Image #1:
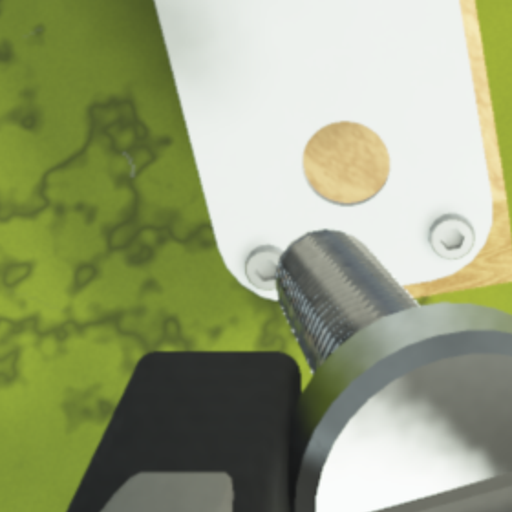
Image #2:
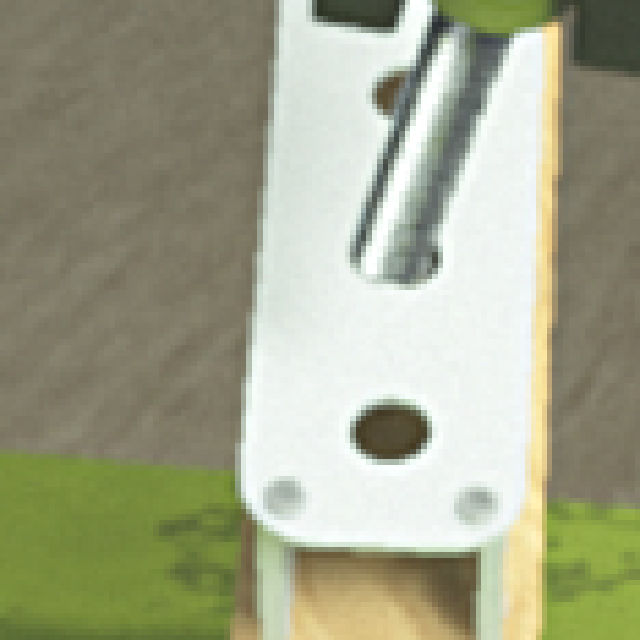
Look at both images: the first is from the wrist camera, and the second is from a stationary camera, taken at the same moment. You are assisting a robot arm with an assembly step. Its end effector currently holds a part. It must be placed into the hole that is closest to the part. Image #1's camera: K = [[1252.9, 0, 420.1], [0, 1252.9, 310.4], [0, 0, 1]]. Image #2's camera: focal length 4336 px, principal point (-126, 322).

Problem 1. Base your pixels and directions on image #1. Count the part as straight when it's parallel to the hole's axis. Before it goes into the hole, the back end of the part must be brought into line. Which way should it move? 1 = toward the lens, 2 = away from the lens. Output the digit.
2
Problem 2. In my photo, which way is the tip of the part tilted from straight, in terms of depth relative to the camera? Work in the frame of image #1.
Away from the camera
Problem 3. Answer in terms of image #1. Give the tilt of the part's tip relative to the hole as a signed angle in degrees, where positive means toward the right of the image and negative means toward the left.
-11°
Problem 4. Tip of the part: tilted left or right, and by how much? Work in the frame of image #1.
Left by 11°
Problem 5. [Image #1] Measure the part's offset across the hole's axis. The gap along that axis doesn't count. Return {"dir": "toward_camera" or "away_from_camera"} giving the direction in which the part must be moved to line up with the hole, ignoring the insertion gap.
{"dir": "toward_camera"}
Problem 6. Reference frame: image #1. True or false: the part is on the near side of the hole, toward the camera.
False
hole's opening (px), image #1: (346, 164)
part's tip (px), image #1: (325, 278)
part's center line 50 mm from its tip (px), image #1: (455, 477)
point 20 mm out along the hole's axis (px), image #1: (335, 218)
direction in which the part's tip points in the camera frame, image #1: [-0.22, -0.25, 0.94]
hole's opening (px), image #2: (390, 430)
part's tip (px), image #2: (387, 259)
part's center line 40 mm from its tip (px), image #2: (475, 17)
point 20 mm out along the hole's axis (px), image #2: (389, 332)
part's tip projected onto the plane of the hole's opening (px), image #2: (388, 434)
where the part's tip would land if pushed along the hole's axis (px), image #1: (346, 169)
